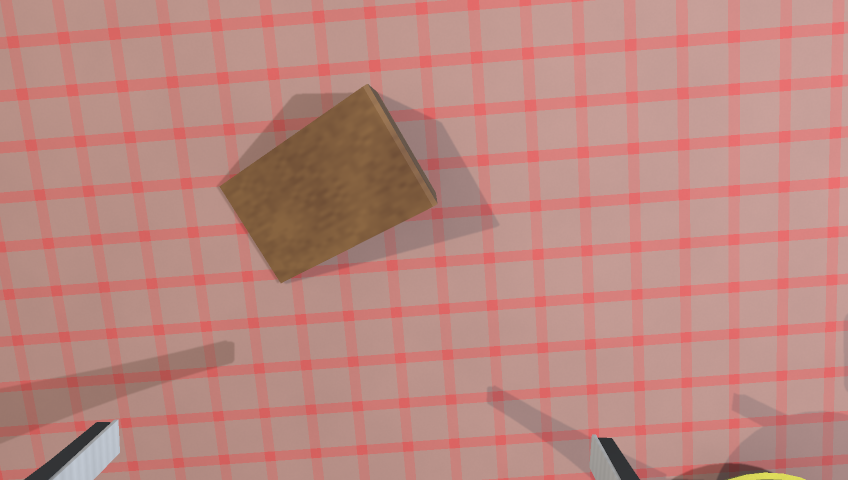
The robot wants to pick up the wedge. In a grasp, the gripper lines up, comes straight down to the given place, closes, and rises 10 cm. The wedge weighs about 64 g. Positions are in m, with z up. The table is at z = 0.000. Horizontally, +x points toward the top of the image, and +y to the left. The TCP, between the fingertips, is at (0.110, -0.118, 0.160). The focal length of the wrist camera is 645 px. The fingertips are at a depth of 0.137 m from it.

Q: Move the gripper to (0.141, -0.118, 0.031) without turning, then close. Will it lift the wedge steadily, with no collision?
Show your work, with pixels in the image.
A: Open fingertips: (265, 215) and (513, 223)
Their height above the table: 0.031 m
Way in: clear.
The fingers overlap it by 0.011 m from their tips.
They meet a corner or a slope.
That's too steep for friction to hold.
Answer: No
